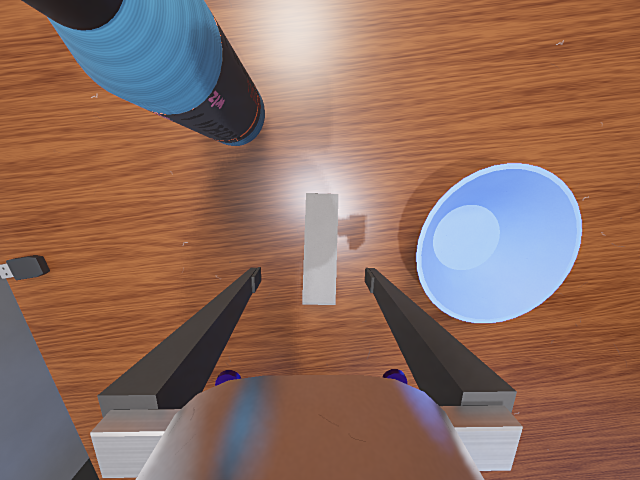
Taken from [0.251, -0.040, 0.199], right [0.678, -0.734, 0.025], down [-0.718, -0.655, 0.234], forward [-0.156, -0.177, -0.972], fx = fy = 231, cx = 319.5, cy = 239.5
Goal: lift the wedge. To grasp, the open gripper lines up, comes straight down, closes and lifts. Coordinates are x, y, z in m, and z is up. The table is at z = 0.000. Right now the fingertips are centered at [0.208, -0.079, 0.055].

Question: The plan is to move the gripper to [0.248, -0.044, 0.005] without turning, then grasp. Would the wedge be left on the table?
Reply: Yes.
